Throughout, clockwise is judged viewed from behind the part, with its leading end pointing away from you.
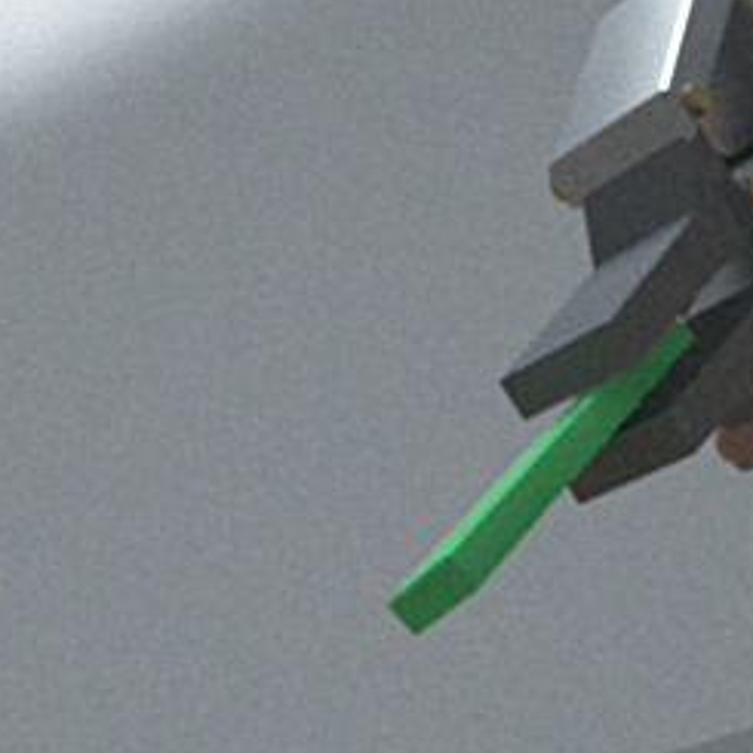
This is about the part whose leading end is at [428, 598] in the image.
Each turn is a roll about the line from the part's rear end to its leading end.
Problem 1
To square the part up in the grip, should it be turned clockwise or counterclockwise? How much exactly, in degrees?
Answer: Counterclockwise, 11°
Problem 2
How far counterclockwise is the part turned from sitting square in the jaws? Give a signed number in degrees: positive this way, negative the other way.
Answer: -11
